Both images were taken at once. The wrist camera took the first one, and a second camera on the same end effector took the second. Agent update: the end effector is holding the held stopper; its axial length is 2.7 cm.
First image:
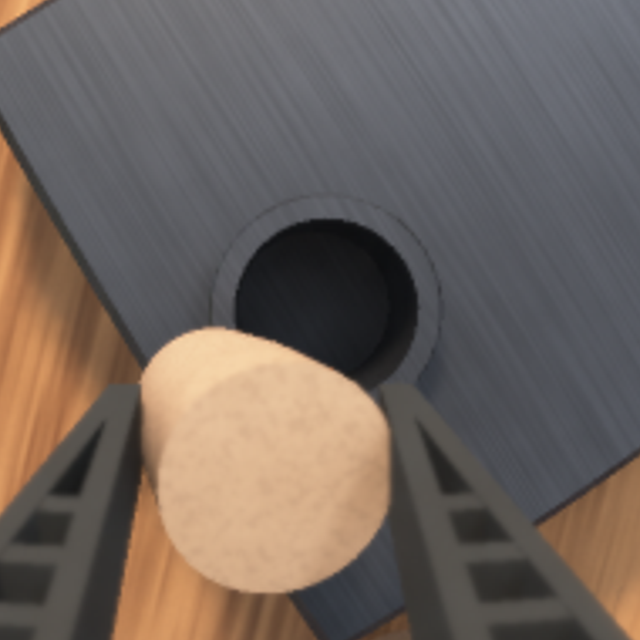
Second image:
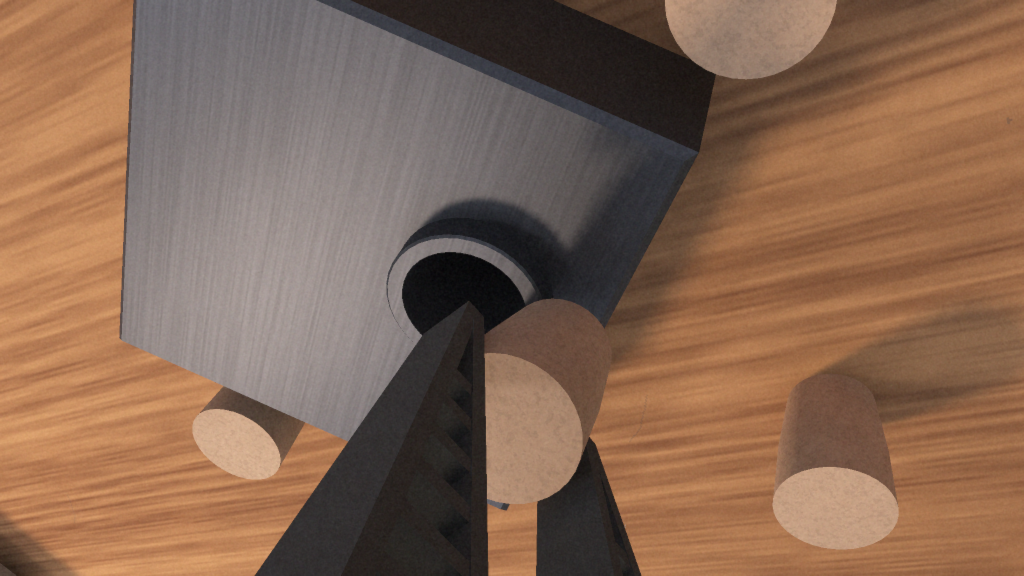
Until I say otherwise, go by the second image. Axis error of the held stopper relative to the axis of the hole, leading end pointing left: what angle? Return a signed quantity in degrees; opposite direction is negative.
-8.1
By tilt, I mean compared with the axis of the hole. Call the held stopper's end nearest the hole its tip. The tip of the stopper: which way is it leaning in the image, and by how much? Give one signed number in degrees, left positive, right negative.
-8.1°
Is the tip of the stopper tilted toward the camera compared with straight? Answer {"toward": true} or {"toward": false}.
{"toward": false}
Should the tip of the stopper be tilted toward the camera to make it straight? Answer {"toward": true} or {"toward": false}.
{"toward": true}
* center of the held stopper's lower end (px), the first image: (212, 403)
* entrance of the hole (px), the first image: (326, 310)
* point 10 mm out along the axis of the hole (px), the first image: (333, 312)
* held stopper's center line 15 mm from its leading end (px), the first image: (245, 441)
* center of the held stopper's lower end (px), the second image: (557, 350)
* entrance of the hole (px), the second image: (463, 307)
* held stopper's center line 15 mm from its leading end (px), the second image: (529, 390)
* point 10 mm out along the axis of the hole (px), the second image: (443, 346)
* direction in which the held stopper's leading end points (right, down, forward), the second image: [0.30, -0.30, 0.90]
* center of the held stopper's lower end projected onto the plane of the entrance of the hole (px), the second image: (561, 340)
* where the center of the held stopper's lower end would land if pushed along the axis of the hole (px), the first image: (213, 401)
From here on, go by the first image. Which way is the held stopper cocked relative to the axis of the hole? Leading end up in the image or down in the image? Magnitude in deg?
7.9 degrees up
